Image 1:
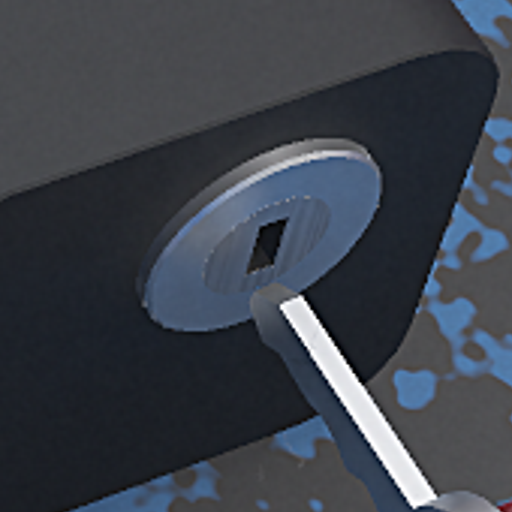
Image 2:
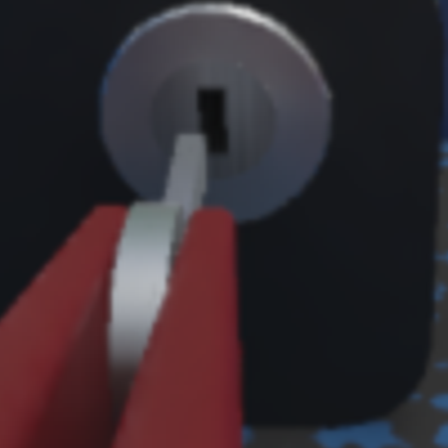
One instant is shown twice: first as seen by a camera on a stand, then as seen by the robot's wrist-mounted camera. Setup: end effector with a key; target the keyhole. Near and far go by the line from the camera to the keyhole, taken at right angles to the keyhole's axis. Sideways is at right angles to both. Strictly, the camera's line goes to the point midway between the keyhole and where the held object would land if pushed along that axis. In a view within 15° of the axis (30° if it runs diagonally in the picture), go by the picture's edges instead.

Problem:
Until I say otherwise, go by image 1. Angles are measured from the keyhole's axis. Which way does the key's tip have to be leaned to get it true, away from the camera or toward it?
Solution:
Away
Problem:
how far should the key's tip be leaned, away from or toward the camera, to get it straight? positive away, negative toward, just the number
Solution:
+5°
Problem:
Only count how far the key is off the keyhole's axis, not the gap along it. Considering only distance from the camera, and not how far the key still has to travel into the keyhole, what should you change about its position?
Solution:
Move it closer to the camera
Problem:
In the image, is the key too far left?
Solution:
Yes
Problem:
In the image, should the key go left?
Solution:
No
